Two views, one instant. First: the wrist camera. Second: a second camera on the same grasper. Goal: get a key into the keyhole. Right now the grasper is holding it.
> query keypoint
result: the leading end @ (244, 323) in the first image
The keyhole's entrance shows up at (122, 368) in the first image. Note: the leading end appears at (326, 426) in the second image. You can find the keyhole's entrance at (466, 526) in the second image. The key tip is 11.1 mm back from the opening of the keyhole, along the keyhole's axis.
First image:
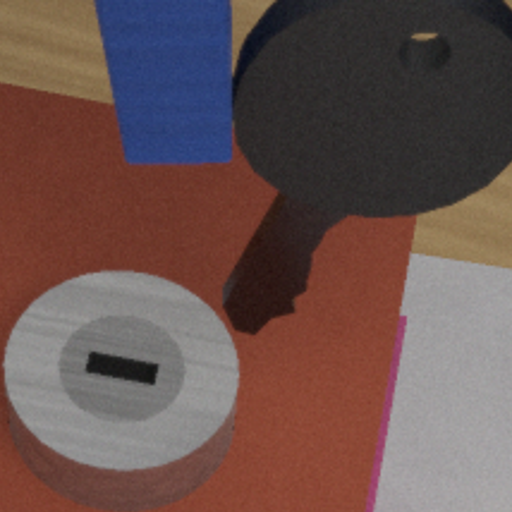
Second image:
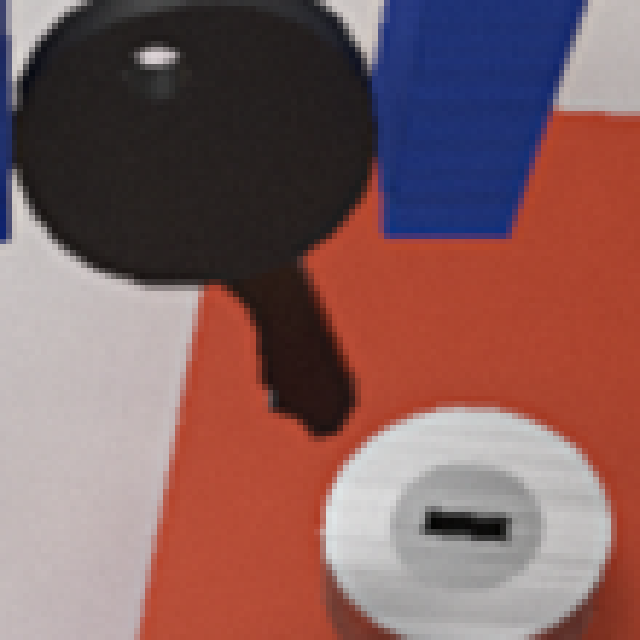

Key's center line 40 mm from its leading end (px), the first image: (432, 23)
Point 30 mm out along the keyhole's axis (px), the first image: (121, 155)
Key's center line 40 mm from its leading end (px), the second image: (149, 40)
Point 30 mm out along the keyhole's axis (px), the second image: (500, 270)
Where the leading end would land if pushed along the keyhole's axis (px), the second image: (324, 511)
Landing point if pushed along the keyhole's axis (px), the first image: (237, 392)

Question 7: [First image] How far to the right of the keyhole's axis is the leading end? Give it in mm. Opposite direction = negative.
11.7

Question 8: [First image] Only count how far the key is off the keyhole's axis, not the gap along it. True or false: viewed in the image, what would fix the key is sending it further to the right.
False

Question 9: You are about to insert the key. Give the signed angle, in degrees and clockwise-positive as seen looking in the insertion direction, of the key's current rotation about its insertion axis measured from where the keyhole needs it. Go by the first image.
-10.1°

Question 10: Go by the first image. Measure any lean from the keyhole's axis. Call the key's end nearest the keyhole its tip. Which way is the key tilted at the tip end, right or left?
Left

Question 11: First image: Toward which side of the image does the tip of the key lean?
Left

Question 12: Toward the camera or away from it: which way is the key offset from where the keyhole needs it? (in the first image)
Toward

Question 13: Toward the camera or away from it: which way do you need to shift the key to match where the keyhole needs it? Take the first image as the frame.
Away

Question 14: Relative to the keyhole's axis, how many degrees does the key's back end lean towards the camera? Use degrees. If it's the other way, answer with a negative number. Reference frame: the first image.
0.8
